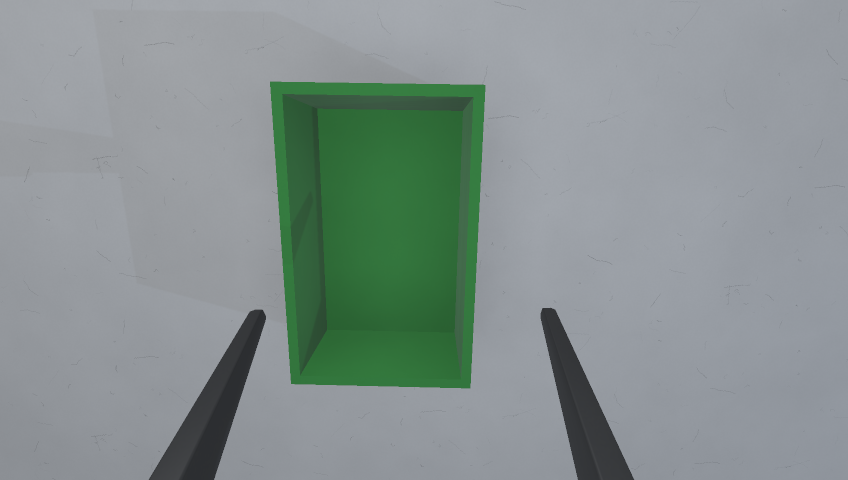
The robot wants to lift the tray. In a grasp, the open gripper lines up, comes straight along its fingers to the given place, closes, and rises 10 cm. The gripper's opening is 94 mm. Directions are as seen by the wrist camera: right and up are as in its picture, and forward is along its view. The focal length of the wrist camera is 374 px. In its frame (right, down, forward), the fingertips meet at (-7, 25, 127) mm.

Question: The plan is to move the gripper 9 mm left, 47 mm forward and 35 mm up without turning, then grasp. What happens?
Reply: It's held firmly, and lifts cleanly.
